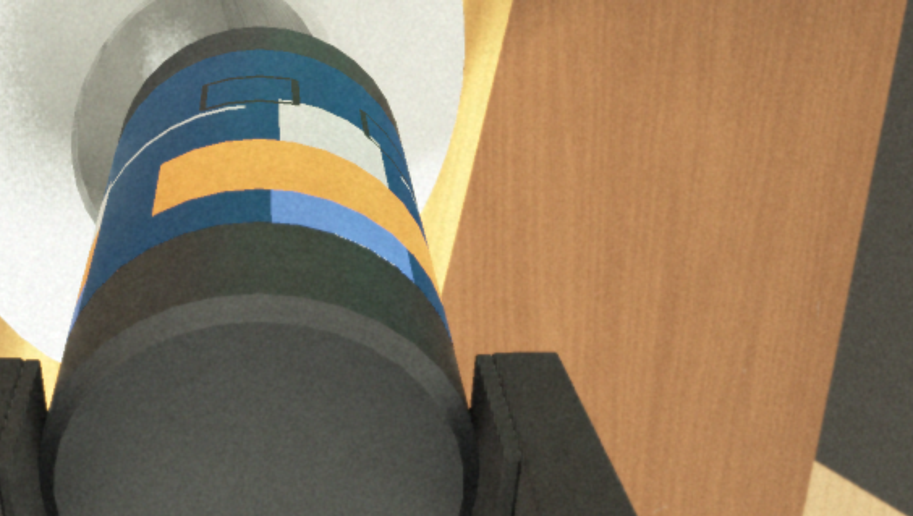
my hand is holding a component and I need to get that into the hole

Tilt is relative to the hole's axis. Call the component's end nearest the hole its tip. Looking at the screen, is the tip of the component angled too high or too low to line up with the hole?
Too high

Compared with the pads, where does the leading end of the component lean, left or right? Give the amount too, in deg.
0 degrees

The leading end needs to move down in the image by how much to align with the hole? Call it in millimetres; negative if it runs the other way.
-0.6

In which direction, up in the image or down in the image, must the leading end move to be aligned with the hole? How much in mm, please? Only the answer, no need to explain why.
Up, 0.6 mm

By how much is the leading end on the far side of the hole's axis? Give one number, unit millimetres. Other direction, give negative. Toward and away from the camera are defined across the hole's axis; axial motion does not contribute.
-0.4

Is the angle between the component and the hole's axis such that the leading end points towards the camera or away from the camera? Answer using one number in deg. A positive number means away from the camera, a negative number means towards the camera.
25

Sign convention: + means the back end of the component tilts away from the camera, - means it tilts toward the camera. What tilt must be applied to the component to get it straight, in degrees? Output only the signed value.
+25
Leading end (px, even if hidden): (259, 163)
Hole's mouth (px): (213, 129)
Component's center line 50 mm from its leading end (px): (259, 311)
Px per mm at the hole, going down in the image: 5.6
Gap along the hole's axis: 17.3 mm
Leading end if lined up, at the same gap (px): (263, 161)
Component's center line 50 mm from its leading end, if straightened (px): (444, 283)
